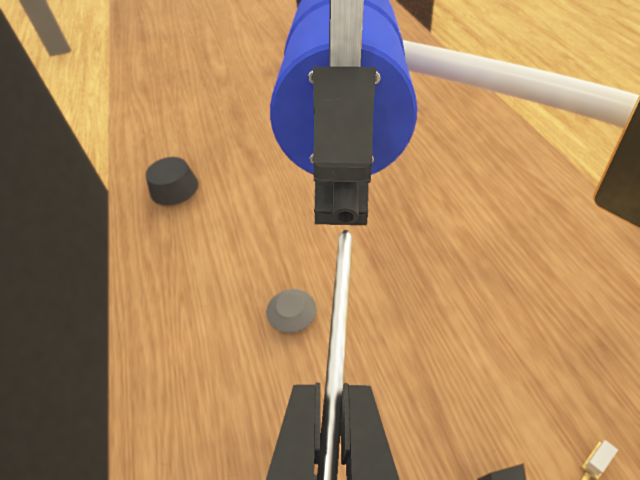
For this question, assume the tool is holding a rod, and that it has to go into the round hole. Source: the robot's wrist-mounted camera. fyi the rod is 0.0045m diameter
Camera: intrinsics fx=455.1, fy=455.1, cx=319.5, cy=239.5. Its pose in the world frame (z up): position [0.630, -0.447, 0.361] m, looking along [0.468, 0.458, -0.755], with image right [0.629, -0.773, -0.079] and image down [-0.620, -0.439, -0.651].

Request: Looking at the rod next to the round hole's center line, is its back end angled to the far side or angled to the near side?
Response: far side
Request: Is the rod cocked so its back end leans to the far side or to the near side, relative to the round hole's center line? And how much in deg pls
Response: far side, 3°
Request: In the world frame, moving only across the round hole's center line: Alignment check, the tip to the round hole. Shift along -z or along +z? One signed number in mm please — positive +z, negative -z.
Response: 2.8
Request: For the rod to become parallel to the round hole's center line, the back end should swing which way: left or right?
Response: right
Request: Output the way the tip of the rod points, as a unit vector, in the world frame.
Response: [0.83, 0.54, 0.13]
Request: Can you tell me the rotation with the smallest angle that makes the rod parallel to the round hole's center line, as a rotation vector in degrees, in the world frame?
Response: [-2, 2, 3]
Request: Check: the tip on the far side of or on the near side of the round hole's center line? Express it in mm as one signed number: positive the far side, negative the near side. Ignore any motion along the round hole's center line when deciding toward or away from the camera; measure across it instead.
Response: 2.8
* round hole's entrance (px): [345, 217]
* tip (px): [346, 231]
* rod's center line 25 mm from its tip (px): [340, 308]
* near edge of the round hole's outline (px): [345, 211]
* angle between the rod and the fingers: 6°
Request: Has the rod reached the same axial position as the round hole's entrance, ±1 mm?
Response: no
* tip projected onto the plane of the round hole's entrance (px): [346, 222]
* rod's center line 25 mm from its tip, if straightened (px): [345, 306]
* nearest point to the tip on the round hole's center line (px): [345, 225]
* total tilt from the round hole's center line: 4°
